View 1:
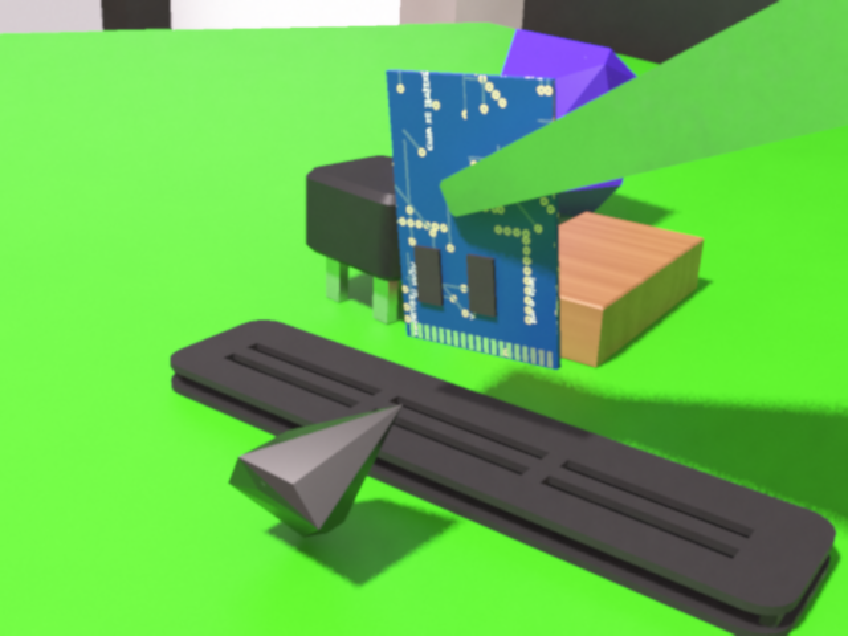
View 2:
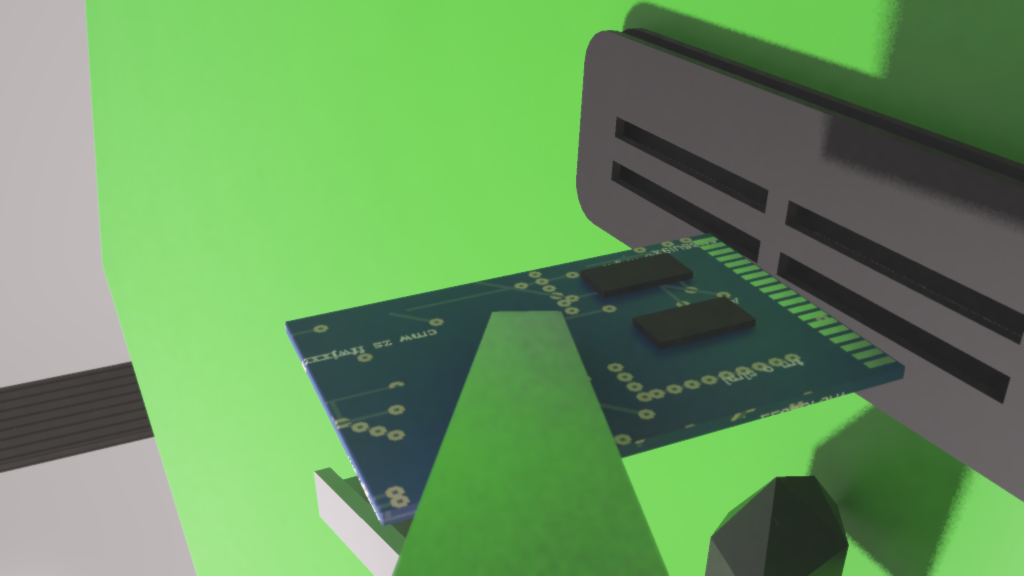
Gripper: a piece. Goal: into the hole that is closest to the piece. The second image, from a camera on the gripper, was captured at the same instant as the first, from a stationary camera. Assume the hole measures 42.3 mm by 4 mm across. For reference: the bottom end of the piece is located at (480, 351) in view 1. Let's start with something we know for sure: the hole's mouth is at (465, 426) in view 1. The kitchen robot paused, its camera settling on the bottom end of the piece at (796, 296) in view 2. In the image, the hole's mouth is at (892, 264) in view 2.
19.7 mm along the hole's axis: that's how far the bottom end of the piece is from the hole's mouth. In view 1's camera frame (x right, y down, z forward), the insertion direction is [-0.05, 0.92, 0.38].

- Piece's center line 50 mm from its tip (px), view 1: (469, 129)
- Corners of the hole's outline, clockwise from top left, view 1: (388, 401), (398, 395), (550, 452), (541, 459)
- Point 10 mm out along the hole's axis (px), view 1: (468, 387)
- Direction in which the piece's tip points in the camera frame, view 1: [0.06, 0.92, 0.38]
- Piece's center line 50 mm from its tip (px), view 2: (424, 386)
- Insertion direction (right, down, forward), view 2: [0.88, -0.18, 0.45]
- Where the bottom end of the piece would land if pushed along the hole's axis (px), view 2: (905, 270)
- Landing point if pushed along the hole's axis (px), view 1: (474, 429)
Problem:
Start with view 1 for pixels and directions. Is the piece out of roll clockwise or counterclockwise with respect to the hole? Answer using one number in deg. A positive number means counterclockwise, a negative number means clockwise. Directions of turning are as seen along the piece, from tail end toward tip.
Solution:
0
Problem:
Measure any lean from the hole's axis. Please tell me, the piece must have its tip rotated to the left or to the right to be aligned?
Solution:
To the left.
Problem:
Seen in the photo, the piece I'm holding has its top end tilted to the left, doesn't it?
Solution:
Yes
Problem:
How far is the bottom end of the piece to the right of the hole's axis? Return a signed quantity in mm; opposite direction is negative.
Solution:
2
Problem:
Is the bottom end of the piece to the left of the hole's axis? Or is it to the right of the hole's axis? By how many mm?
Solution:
Right, 2 mm
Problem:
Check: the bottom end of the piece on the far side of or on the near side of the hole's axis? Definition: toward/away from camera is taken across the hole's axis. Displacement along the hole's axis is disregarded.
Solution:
Near side
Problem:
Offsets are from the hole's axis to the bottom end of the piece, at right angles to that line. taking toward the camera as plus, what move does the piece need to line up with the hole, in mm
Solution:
-1 mm
